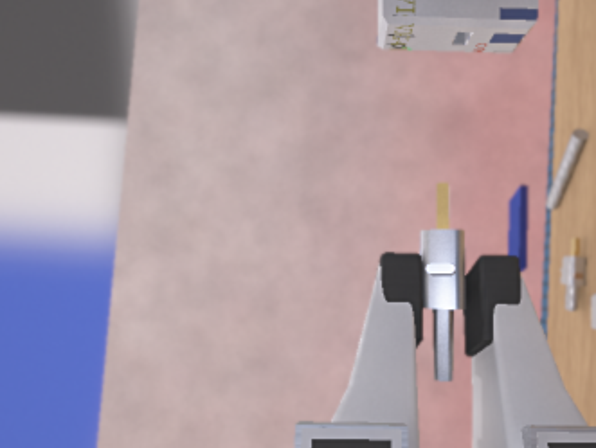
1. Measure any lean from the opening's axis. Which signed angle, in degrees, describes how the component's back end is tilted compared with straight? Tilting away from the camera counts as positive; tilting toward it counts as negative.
-2°

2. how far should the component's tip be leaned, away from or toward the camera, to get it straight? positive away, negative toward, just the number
-2°

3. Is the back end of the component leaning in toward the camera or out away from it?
toward

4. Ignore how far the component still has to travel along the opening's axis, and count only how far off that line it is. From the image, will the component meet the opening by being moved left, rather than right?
No

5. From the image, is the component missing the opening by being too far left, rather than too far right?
Yes

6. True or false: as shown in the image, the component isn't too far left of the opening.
False
